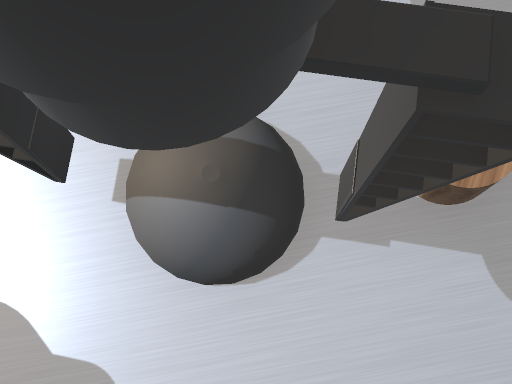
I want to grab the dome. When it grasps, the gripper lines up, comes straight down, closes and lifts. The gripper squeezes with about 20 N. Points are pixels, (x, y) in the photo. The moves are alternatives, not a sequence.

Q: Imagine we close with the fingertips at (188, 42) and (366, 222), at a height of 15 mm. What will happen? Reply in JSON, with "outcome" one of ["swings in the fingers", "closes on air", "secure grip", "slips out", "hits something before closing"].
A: {"outcome": "slips out"}

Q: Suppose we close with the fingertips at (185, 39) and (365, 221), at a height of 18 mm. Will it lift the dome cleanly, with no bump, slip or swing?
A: No
